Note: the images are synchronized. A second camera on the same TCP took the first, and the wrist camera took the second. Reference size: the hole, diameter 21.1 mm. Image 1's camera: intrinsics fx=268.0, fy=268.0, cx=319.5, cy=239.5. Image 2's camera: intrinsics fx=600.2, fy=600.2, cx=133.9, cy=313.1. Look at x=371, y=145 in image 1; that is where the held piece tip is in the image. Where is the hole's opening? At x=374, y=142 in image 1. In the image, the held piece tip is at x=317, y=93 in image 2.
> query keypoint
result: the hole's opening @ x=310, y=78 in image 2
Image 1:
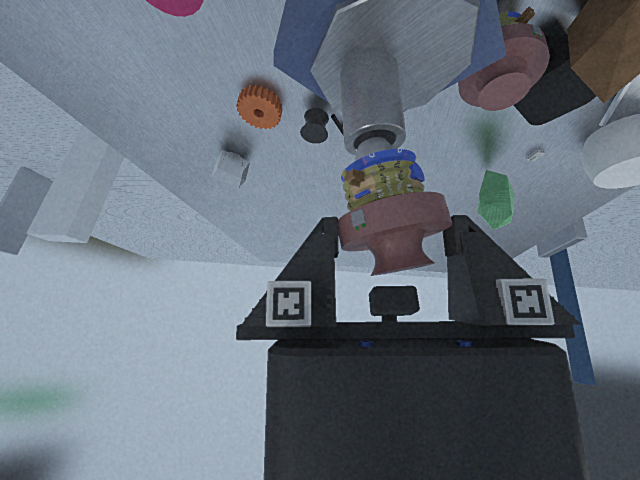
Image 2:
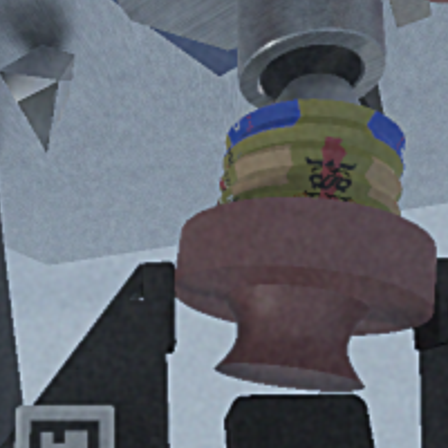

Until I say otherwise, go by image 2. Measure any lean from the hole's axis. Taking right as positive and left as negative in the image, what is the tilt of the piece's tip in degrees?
8°

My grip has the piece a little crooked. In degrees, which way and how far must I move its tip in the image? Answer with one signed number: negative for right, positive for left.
8°

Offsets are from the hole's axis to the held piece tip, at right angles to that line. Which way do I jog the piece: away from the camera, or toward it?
toward

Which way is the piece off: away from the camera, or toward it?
away
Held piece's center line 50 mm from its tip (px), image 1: x=395, y=243
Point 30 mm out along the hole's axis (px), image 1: x=379, y=199
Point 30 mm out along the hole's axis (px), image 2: x=316, y=209
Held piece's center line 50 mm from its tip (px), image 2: x=293, y=316
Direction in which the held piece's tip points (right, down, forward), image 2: [0.16, -0.96, 0.21]
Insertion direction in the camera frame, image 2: [0.02, -0.97, 0.22]
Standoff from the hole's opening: 2.5 mm
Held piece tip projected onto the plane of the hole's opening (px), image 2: x=317, y=83
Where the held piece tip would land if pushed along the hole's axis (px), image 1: x=371, y=141
